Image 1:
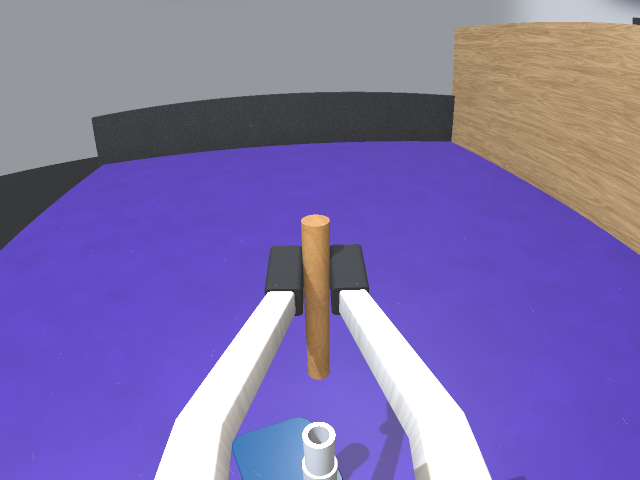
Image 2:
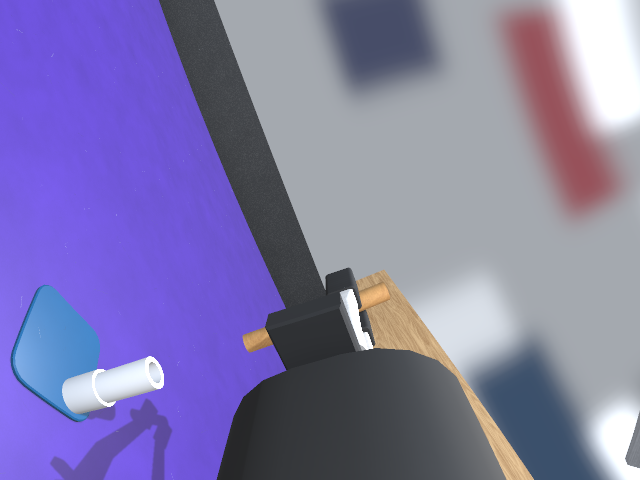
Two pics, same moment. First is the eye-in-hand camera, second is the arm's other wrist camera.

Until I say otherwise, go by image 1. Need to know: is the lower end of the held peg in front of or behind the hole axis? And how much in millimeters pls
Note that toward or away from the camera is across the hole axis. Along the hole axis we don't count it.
0.0 mm
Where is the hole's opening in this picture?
(318, 434)
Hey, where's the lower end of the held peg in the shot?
(318, 371)
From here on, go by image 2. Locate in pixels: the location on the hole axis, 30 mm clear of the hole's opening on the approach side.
(205, 356)
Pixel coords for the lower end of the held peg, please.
(246, 343)
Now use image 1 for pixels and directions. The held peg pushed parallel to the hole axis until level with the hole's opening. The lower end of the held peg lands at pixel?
(320, 434)
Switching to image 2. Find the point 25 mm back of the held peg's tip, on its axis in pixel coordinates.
(296, 325)
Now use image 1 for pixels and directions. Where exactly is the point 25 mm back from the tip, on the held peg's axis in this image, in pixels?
(317, 327)
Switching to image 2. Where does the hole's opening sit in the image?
(154, 372)
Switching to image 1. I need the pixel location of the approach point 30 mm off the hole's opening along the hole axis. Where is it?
(317, 401)
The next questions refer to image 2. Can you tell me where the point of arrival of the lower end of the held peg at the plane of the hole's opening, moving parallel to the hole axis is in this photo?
(155, 373)
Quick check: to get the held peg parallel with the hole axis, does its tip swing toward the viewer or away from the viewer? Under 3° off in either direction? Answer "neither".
neither
